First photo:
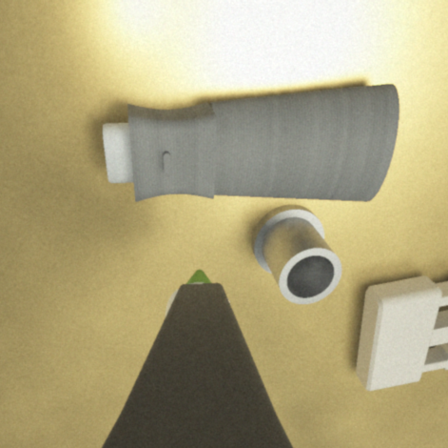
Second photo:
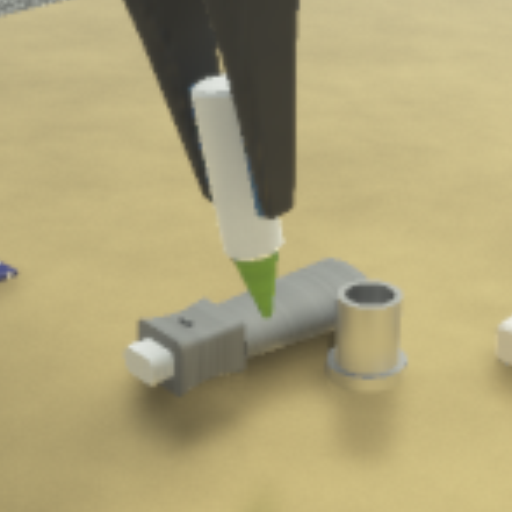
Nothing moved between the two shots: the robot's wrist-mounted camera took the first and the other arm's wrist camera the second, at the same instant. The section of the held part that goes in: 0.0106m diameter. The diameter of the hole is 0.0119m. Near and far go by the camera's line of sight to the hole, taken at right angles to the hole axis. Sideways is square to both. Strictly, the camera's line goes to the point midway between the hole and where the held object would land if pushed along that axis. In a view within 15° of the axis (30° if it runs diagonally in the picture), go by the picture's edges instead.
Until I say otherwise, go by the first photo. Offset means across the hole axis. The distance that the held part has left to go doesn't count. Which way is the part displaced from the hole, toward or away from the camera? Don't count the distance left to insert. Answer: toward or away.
toward

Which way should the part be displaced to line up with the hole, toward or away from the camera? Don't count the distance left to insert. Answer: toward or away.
away

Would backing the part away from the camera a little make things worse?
No

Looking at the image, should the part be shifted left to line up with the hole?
No

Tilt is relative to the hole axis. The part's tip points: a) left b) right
b

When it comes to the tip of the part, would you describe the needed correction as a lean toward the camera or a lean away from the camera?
Toward

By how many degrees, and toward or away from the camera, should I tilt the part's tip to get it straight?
9 degrees, toward the camera.
